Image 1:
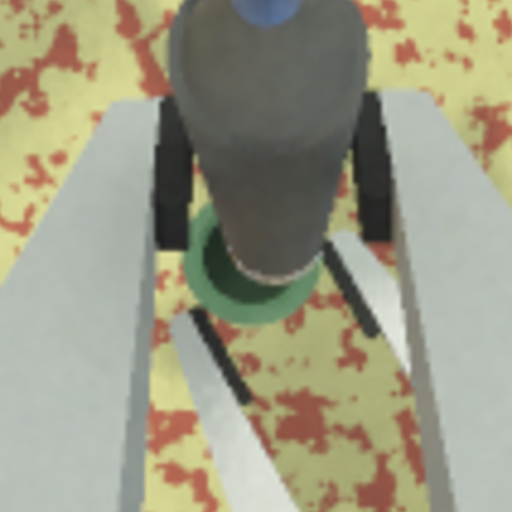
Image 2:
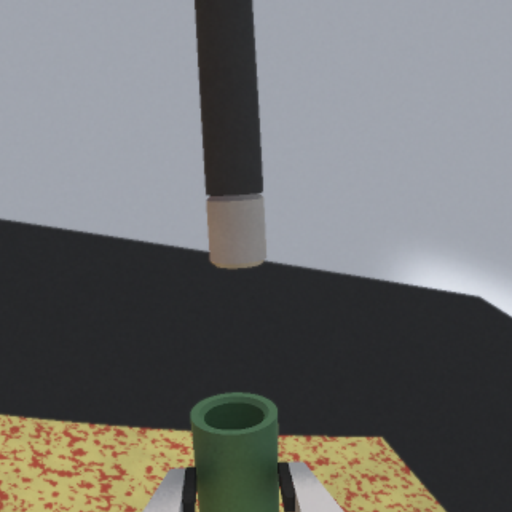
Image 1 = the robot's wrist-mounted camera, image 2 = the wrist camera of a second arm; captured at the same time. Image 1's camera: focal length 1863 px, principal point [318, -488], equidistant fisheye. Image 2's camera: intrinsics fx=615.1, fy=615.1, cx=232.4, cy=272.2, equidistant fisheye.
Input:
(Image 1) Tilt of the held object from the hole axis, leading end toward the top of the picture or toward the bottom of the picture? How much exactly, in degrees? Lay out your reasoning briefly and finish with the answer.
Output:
Leading end at [275, 237]
50 mm back along its center line: [273, 184]
If it were straight, that would be at [301, 226]
The difference has a component of 42.0 px toward the top of the picture
At about 12.27 px/mm, that's 42.0 / 12.27 = 3.4 mm
Its tail end leans asin(3.4 / 50) = 4° that way, so its leading end points toward the bottom of the picture
Answer: 4° down
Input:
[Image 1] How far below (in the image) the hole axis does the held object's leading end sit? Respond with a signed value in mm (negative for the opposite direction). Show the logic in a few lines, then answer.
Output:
Leading end at [275, 237], hole at [251, 257]
Gap along the axis ≈ 29.6 mm
Pushed straight in, it lands at [264, 241]
Its miss has a component of 15.7 px toward the top of the picture
Scale that way ≈ 8.06 px/mm
Offset = 15.7 / 8.06 = 1.9 mm
Answer: -1.9
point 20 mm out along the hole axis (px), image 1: [257, 255]
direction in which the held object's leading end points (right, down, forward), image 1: [-0.02, 0.46, 0.89]
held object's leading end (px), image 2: [238, 264]
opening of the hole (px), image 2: [233, 412]
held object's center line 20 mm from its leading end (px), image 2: [232, 152]
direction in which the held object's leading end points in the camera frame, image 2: [0.06, 0.98, 0.19]
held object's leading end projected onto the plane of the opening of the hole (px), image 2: [245, 409]
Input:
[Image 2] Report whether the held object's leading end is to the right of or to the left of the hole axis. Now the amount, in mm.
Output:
2.3 mm right
